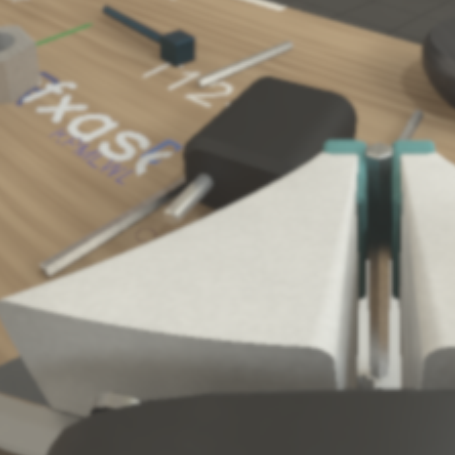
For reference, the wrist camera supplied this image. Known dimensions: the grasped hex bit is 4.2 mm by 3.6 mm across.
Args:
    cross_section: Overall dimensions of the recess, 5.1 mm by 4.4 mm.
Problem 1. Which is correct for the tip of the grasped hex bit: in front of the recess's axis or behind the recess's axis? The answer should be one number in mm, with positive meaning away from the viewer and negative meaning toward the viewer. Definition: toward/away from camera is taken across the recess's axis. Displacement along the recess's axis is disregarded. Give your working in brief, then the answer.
Tip at (379, 371), recess at (362, 384)
Gap along the axis ≈ 2.0 mm
Pushed straight in, it lands at (378, 377)
Its miss has a component of 9.9 px away from the viewer
Scale that way ≈ 3.97 px/mm
Offset = 9.9 / 3.97 = 2.5 mm
Final answer: +2.5
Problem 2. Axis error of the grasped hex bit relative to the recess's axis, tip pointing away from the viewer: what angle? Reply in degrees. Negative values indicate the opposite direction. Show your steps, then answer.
Tip at (379, 371)
50 mm back along its center line: (379, 170)
If it were straight, that would be at (416, 174)
The difference has a component of 0.1 px toward the viewer
At about 3.96 px/mm, that's 0.1 / 3.96 = 0.0 mm
Its tail end leans asin(0.0 / 50) = 0° that way
Final answer: 0
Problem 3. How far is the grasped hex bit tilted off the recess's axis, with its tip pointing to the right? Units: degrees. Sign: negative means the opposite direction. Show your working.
Tip at (379, 371)
50 mm back along its center line: (379, 170)
If it were straight, that would be at (416, 174)
The difference has a component of 37.2 px to the left
At about 6.95 px/mm, that's 37.2 / 6.95 = 5.4 mm
Its tail end leans asin(5.4 / 50) = 6° that way, so its tip points to the right
Final answer: +6
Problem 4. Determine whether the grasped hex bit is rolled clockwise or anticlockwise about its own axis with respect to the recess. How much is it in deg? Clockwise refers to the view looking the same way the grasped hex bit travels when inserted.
Unclear from this view: somewhere between 20° clockwise and 8° anticlockwise. I'd look again from closer, or from another side.
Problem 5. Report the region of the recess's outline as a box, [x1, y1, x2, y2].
[350, 375, 374, 394]
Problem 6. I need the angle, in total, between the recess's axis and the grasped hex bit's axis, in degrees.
6
